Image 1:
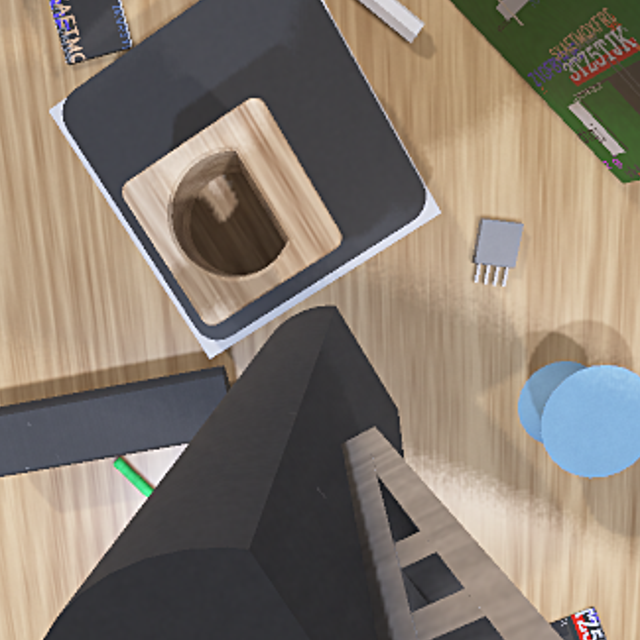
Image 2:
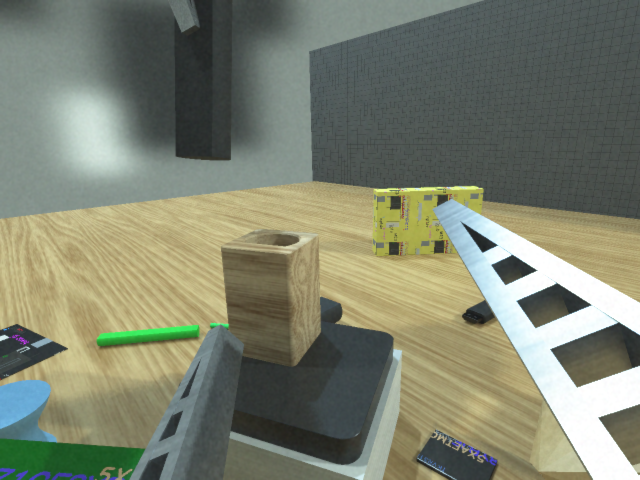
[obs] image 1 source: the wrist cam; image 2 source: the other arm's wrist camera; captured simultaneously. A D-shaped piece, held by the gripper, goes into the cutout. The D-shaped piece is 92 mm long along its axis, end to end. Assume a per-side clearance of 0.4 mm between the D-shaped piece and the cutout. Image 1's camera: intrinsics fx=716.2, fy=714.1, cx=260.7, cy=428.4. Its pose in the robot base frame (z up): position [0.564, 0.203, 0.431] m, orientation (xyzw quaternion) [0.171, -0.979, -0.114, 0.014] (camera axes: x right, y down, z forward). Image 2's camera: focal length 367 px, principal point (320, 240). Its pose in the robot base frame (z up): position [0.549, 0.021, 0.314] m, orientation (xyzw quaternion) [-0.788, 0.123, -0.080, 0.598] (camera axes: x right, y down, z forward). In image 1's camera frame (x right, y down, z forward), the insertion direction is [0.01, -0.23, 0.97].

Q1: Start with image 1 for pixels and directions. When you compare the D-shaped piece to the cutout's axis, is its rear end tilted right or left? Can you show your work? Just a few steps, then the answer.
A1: Tip at (330, 379)
50 mm back along its center line: (305, 484)
If it were straight, that would be at (367, 451)
The difference has a component of 60.7 px left
At about 8.95 px/mm, that's 60.7 / 8.95 = 6.8 mm
Its rear end leans asin(6.8 / 50) = 8° that way, so its tip points right
Answer: Left
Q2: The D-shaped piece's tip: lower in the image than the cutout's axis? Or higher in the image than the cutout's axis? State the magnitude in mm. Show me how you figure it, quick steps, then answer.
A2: Tip at (330, 379), cutout at (232, 215)
Gap along the axis ≈ 39.5 mm
Pushed straight in, it lands at (316, 352)
Its miss has a component of 137.2 px down in the image
Scale that way ≈ 4.46 px/mm
Offset = 137.2 / 4.46 = 30.8 mm
Answer: 30.8 mm lower
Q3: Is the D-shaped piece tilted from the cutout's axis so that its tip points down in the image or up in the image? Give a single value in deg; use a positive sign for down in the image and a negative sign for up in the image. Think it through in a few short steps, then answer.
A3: Tip at (330, 379)
50 mm back along its center line: (305, 484)
If it were straight, that would be at (367, 451)
The difference has a component of 34.5 px down in the image
At about 8.57 px/mm, that's 34.5 / 8.57 = 4.0 mm
Its rear end leans asin(4.0 / 50) = 5° that way, so its tip points up in the image
Answer: -5
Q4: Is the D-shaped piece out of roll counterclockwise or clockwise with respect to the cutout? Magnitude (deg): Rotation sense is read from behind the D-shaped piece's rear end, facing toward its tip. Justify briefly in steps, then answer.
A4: Across its tip, its midline runs from (281, 407) to (381, 350)
Matched to the cutout, that would run from (281, 407) to (381, 350)
So it's rolled about 0°
Answer: 0°
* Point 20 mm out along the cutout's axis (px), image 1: (227, 208)
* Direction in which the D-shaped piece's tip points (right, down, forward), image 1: [0.15, -0.30, 0.94]
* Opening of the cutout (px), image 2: (272, 239)
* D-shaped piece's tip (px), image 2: (203, 158)
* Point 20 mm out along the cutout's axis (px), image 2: (269, 199)
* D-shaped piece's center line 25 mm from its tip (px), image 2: (203, 106)
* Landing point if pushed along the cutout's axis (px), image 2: (211, 234)
